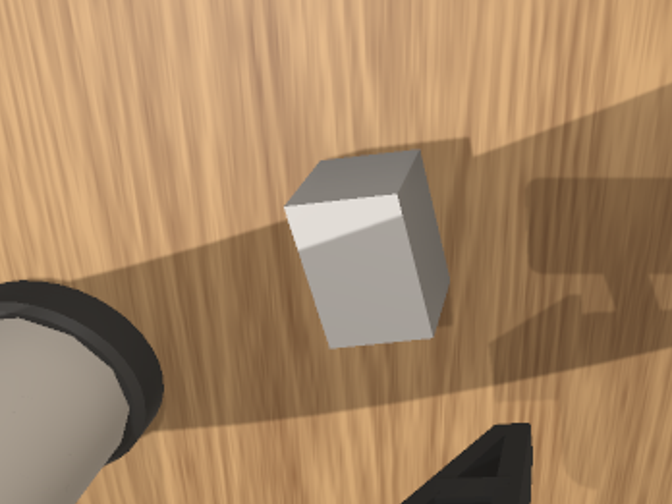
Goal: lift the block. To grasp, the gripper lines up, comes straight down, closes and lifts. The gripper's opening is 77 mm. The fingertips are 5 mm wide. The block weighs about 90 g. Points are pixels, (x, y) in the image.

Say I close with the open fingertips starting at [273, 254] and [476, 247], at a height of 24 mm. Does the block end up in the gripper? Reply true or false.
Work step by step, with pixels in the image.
Way in: clear.
The fingers overlap it by 19 mm from their tips.
Width at the pads: 39 mm
Once gripped, the pads press on it about 5° from head-on.
Weight: about 90 g
Center of mass: [375, 247], 2 mm horizontally from the middle of where it's gripped
The pads can hold that.
Answer: true
